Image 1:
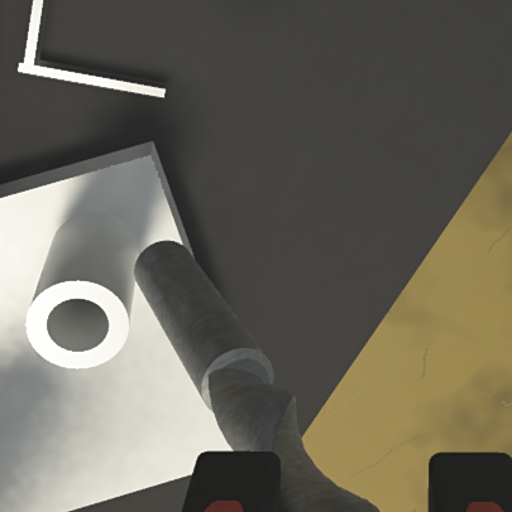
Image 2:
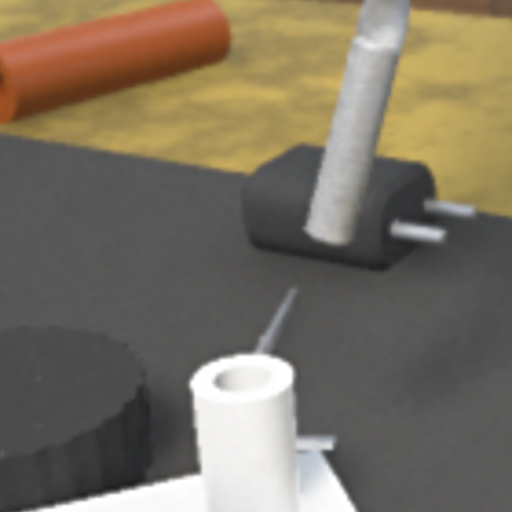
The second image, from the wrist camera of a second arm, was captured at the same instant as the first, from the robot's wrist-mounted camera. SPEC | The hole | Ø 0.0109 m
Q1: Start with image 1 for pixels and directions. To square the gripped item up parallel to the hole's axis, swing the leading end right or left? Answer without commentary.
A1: right

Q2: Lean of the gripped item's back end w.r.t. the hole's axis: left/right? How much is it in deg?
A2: right, 15°

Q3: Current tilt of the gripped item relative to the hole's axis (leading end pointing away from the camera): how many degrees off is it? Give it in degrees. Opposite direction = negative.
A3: 8

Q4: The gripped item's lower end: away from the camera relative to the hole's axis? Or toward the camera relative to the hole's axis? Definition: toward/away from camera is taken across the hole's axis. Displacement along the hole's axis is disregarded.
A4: toward

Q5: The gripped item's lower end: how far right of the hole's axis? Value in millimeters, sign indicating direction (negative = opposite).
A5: 12
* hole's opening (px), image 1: (77, 325)
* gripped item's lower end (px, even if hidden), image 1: (162, 266)
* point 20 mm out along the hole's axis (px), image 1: (62, 390)
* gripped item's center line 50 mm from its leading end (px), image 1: (266, 426)
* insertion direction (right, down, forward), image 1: [-0.13, -0.32, 0.94]
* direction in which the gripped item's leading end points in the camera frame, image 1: [-0.40, -0.23, 0.89]
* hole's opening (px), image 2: (242, 378)
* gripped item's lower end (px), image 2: (328, 238)
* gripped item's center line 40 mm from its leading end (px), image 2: (377, 42)
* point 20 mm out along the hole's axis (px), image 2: (233, 280)
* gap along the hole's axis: 19 mm
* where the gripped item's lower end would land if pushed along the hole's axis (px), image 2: (333, 323)
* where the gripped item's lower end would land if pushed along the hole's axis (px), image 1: (167, 216)

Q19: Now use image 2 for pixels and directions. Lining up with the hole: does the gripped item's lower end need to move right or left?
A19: left

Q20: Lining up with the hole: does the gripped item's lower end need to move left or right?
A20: left
